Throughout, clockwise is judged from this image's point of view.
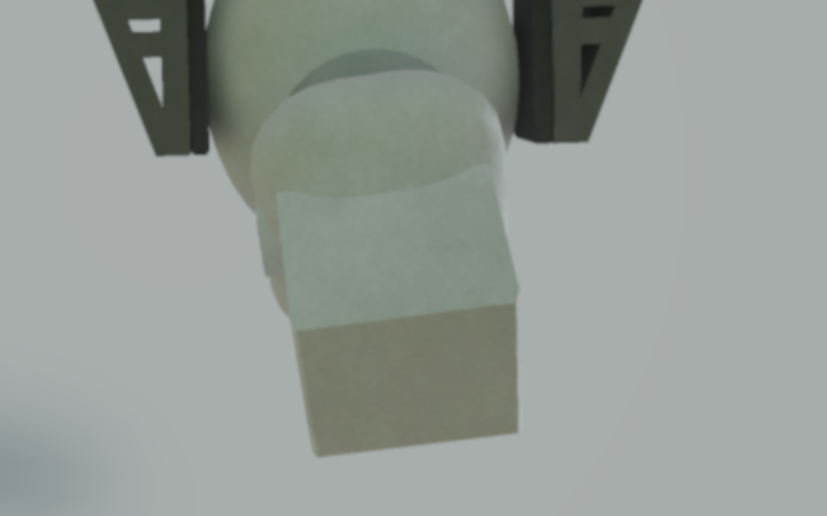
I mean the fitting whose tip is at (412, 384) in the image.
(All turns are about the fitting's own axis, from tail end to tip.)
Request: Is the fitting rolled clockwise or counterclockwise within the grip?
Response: counterclockwise
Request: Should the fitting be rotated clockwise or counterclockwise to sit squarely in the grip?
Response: clockwise
